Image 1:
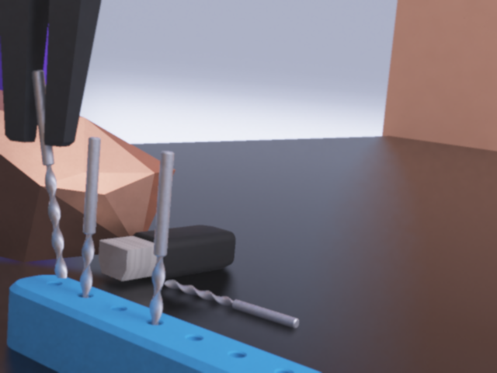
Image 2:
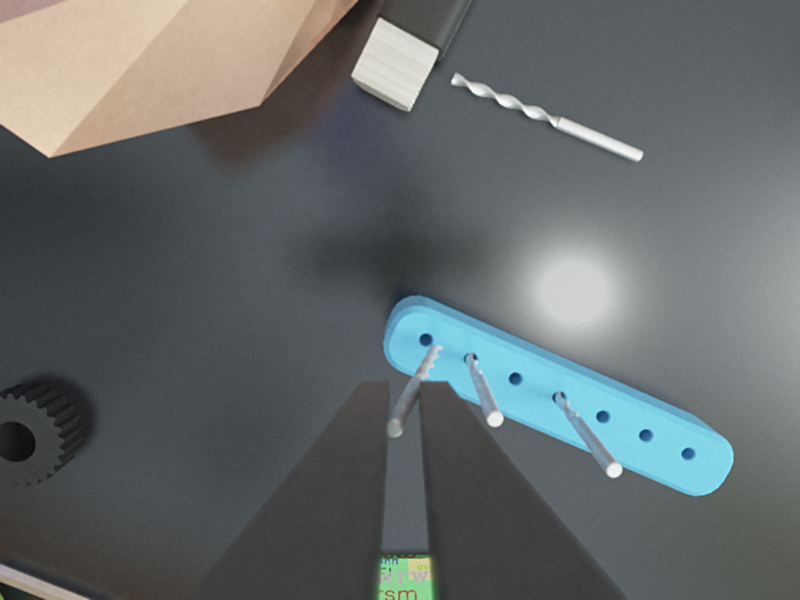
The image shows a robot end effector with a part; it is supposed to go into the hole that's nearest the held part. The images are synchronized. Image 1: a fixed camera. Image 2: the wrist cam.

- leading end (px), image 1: [61, 277]
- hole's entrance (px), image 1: [54, 283]
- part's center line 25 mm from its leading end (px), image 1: [51, 192]
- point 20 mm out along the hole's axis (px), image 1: [57, 216]
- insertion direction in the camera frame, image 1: [-0.09, 0.98, 0.15]
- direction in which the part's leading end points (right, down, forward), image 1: [0.09, 0.99, 0.10]
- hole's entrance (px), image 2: [425, 340]
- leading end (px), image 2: [436, 347]
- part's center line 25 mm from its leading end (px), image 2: [422, 373]
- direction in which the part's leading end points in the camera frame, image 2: [0.19, -0.17, 0.97]
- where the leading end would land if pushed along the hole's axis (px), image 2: [436, 344]
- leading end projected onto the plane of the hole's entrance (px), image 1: [61, 286]

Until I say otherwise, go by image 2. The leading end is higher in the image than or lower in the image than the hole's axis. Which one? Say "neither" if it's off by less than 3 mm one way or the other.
neither

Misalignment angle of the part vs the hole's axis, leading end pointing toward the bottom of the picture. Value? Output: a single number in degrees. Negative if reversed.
0

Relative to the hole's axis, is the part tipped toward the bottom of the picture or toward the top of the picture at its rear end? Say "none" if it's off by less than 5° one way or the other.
none

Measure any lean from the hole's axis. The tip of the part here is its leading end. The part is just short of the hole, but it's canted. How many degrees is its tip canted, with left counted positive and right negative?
-11°

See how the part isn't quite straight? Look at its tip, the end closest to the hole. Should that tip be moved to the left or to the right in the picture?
Left

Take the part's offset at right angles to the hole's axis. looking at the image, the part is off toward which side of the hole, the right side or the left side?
the right side

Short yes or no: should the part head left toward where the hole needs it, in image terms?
Yes
